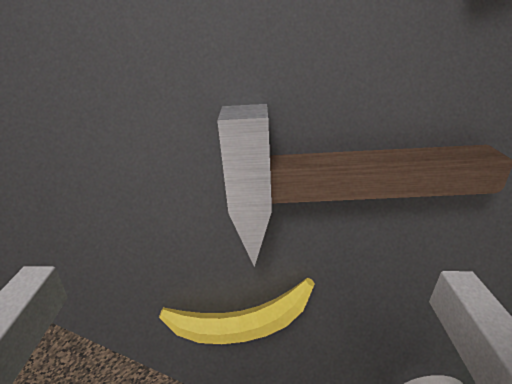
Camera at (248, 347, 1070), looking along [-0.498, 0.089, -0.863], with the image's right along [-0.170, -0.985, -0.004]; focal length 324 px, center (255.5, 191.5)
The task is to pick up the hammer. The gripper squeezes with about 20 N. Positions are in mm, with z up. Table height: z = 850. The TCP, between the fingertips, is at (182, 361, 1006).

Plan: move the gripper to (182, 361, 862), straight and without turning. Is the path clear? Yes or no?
Yes
